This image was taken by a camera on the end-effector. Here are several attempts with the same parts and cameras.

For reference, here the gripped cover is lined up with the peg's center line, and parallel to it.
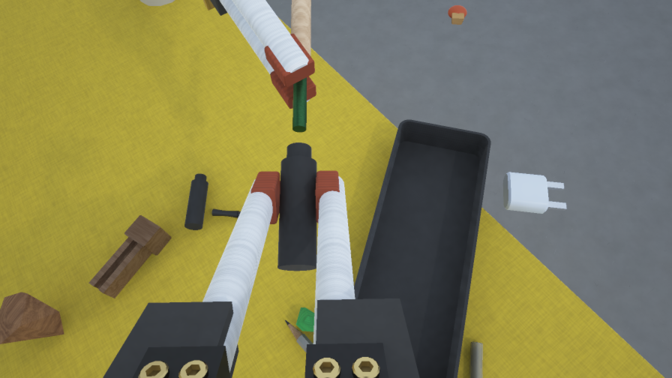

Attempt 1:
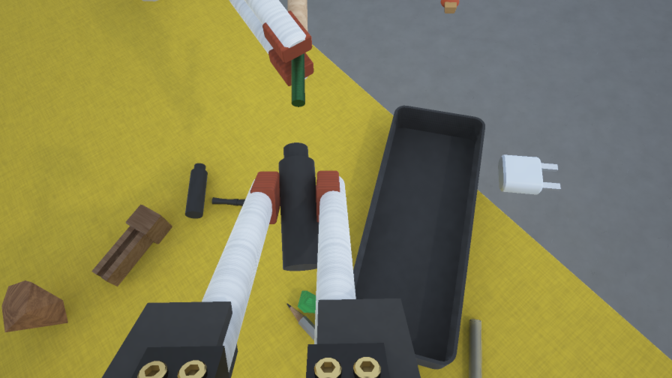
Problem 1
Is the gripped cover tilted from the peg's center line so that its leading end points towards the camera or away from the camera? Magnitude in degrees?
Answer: 0 degrees

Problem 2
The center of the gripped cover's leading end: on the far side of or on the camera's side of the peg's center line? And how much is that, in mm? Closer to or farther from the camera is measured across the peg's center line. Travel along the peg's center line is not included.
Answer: camera's side, 0.3 mm
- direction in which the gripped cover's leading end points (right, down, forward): [-0.09, -0.94, 0.34]
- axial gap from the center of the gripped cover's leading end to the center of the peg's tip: 25.2 mm

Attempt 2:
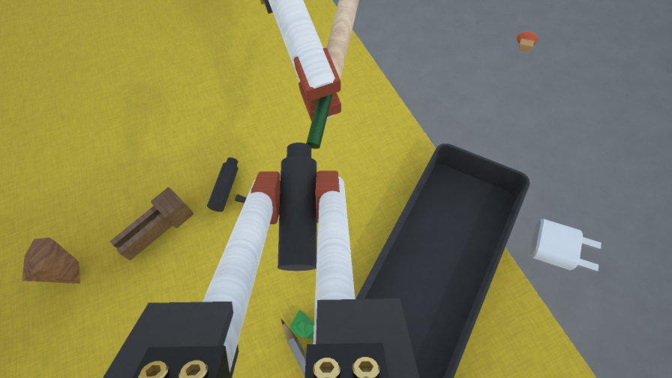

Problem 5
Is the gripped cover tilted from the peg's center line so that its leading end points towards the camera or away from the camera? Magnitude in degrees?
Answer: away, 3 degrees

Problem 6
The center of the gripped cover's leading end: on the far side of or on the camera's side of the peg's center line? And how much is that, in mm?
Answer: far side, 1.7 mm
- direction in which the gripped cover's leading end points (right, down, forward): [-0.02, -0.94, 0.34]
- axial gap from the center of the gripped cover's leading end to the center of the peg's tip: 2.1 mm

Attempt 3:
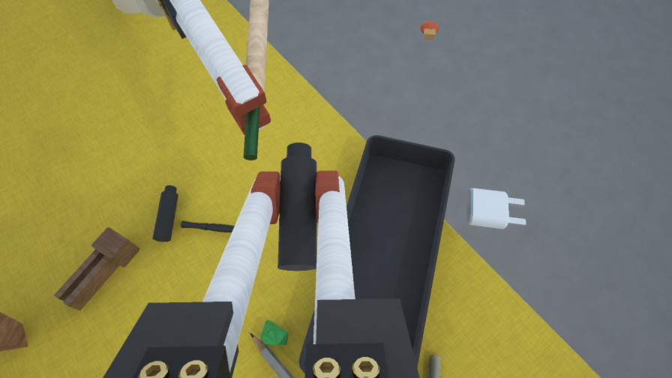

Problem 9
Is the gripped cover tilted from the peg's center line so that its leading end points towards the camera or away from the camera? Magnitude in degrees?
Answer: 0 degrees

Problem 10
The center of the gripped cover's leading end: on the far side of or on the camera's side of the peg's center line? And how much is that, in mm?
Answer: camera's side, 14.9 mm
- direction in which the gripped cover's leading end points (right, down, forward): [-0.02, -0.94, 0.34]
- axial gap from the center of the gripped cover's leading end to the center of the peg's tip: 0.1 mm

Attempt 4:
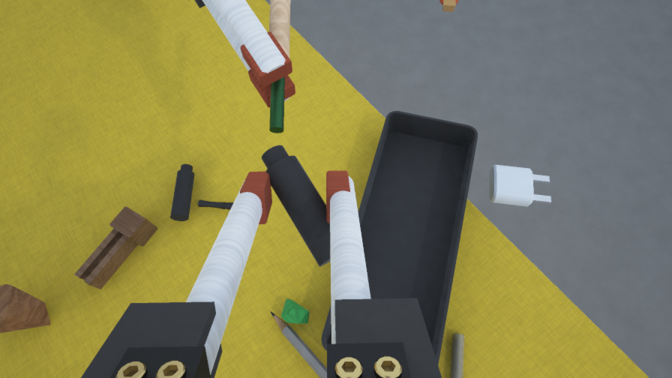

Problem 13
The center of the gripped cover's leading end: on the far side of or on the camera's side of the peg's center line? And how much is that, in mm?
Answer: camera's side, 0.3 mm
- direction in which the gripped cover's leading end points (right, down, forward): [-0.52, -0.83, 0.20]
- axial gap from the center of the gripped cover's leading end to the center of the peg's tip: 11.8 mm

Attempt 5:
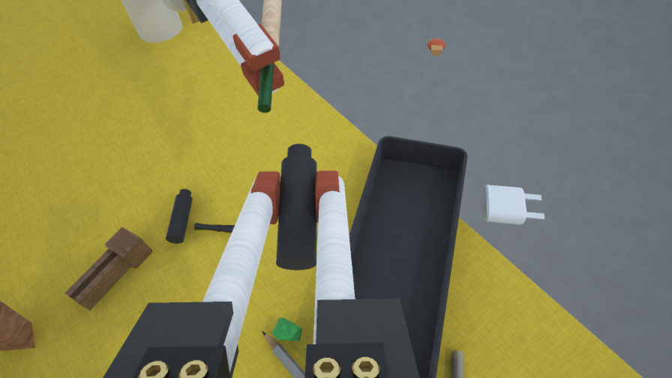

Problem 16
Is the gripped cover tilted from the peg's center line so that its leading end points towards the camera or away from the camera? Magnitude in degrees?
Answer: away, 1 degree
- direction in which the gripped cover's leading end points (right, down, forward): [-0.02, -0.88, 0.48]
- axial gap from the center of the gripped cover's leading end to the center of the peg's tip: 26.0 mm

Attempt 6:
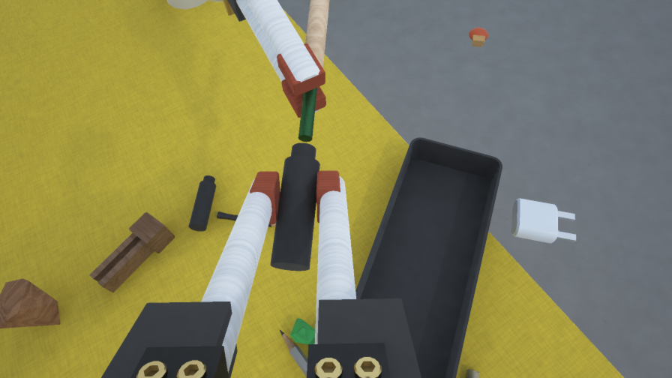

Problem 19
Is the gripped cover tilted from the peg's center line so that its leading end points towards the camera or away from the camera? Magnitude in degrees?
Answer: 0 degrees

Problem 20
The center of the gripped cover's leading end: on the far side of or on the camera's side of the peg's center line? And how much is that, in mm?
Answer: far side, 0.1 mm
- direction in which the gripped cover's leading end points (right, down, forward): [0.08, -0.92, 0.38]
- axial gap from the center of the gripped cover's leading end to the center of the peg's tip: 5.4 mm

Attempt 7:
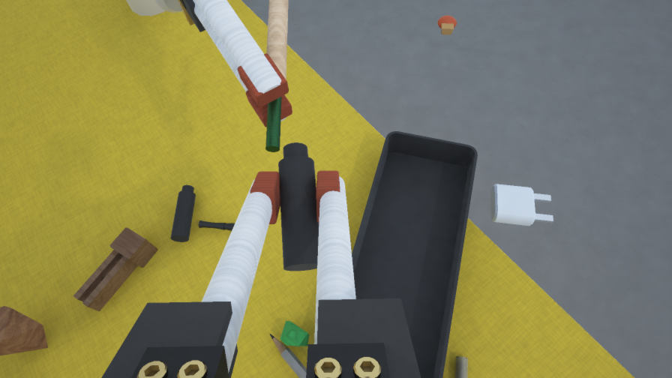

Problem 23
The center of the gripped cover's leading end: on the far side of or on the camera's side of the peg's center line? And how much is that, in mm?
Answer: camera's side, 4.2 mm
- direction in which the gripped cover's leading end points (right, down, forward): [-0.09, -0.93, 0.35]
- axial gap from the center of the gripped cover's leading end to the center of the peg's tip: 0.9 mm
